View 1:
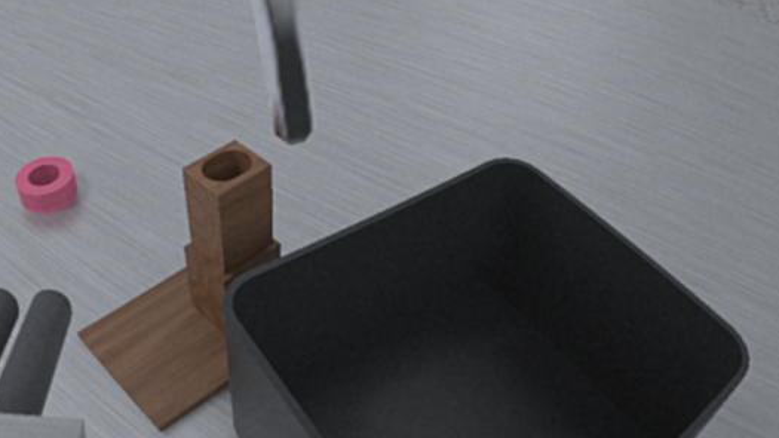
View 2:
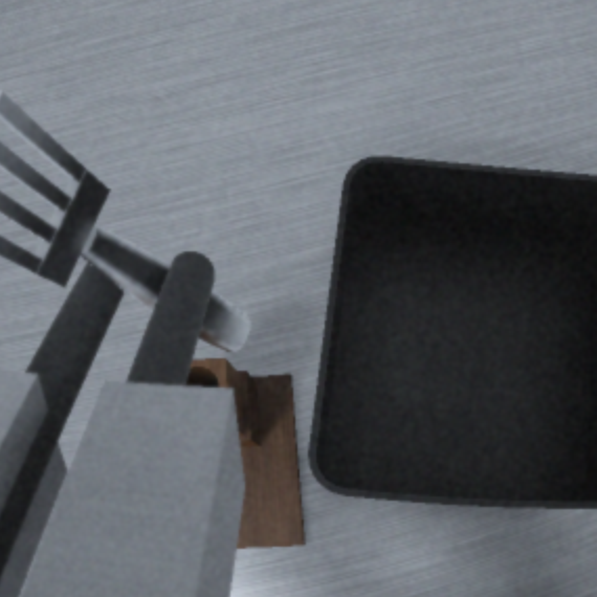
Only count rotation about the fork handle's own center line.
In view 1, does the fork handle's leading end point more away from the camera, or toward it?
away
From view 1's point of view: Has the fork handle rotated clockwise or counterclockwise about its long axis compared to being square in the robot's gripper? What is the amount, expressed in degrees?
clockwise, 21 degrees
